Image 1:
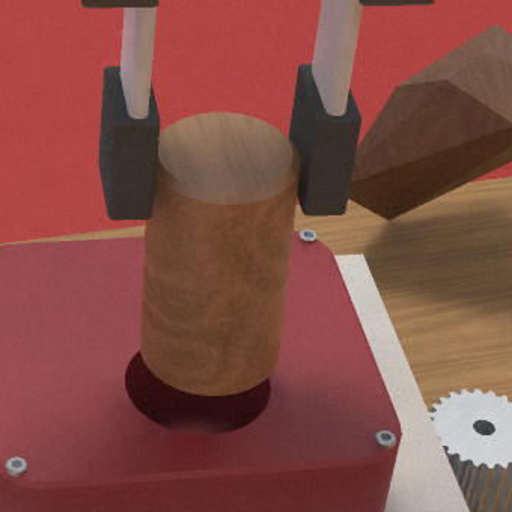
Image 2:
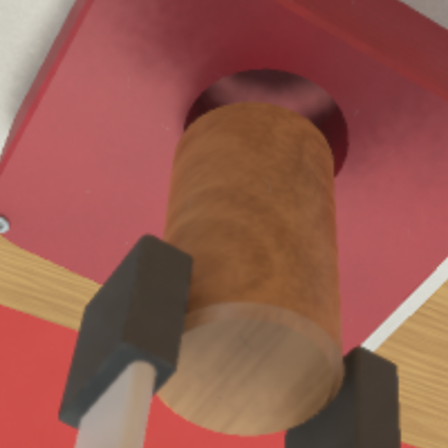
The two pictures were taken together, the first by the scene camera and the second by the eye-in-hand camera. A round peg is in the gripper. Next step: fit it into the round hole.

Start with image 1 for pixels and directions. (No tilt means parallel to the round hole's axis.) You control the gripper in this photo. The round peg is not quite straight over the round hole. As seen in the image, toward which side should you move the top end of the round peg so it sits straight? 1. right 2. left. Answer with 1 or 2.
1
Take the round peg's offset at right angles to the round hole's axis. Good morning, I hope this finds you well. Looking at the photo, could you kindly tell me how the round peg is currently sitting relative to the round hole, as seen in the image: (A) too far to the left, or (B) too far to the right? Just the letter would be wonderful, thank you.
B
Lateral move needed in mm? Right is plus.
-1.7 mm
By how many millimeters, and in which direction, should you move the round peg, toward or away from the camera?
1.1 mm toward the camera
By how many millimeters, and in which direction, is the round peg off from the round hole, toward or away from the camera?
1.1 mm away from the camera
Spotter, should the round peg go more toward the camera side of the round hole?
Yes
